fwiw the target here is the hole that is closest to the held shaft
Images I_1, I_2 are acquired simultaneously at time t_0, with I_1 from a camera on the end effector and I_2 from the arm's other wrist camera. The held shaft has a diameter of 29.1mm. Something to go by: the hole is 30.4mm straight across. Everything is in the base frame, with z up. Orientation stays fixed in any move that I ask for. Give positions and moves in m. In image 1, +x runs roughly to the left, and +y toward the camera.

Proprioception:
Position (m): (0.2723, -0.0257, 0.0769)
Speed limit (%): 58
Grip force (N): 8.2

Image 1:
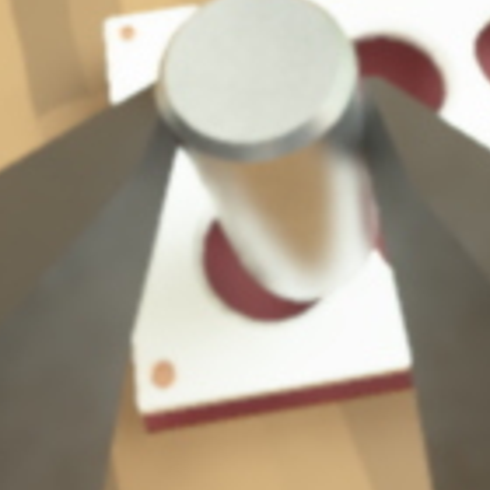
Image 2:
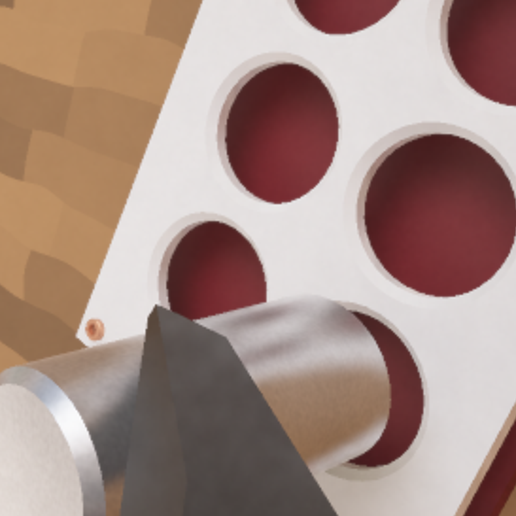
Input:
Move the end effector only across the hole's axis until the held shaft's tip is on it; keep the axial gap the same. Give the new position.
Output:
(0.2798, -0.0262, 0.0769)

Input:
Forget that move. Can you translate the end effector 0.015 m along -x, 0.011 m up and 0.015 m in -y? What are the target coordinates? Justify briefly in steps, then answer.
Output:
Now at (0.2723, -0.0257, 0.0769)
Move by (-0.0150, -0.0150, 0.0110)
x: 0.2723 - 0.0150 = 0.2573
y: -0.0257 - 0.0150 = -0.0407
z: 0.0769 + 0.0110 = 0.0879
So: (0.2573, -0.0407, 0.0879)

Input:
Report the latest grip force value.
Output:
8.2 N
